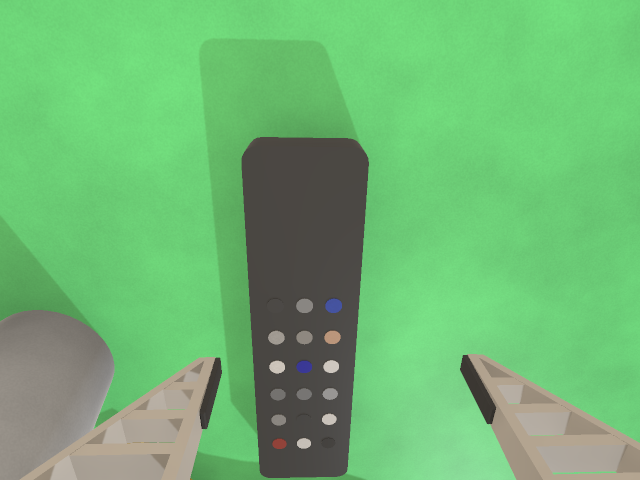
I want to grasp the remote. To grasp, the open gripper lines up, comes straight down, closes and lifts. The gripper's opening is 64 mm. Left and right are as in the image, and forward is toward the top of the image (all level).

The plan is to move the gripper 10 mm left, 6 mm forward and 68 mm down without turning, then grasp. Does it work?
Yes.

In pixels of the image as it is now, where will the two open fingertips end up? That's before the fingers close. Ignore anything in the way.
(226, 240) and (381, 240)

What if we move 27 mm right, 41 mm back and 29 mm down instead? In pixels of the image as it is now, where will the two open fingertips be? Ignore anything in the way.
(321, 396) and (489, 393)

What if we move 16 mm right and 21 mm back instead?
(285, 422) and (505, 418)

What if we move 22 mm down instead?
(234, 316) and (436, 314)

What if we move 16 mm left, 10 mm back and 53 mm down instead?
(207, 292) and (369, 292)
